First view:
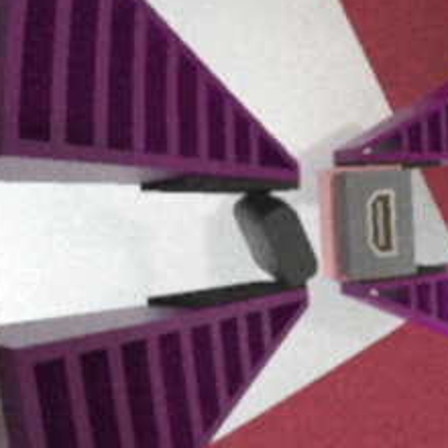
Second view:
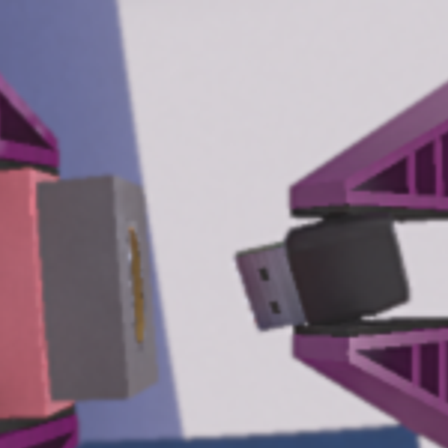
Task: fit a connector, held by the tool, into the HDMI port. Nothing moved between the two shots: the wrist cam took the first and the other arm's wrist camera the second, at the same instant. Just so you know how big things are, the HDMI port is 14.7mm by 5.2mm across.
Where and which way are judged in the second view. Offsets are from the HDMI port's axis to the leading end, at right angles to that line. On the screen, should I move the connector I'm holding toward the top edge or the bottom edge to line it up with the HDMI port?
top
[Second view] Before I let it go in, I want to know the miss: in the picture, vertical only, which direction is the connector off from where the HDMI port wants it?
Down
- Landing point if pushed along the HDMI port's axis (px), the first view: [242, 223]
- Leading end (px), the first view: [248, 224]
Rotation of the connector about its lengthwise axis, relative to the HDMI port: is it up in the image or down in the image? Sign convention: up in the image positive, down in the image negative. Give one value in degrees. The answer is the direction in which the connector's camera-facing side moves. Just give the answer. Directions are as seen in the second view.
-23
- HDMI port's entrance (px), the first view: [381, 223]
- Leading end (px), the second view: [247, 290]
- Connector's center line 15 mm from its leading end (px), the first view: [271, 236]
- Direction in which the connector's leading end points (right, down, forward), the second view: [-0.94, 0.22, 0.26]
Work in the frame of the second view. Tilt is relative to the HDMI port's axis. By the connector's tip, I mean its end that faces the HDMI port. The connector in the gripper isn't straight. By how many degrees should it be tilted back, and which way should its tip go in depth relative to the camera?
10°, tip toward the camera
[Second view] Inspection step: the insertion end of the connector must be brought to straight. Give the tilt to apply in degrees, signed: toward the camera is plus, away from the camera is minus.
10°
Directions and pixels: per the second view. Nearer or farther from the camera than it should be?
farther
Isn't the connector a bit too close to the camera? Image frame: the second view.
No
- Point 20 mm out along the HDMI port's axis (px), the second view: [291, 274]
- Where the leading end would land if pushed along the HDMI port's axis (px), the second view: [185, 294]
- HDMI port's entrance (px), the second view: [137, 285]
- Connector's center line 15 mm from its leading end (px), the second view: [334, 271]
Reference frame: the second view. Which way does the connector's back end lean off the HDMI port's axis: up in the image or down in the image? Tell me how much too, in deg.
8° up
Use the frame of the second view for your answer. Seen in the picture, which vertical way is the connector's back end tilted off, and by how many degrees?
Up, 8°
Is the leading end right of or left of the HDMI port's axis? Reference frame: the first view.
Left
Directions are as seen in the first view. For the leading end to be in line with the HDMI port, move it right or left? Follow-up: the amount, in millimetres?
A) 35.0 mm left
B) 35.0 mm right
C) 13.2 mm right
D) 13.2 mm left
B
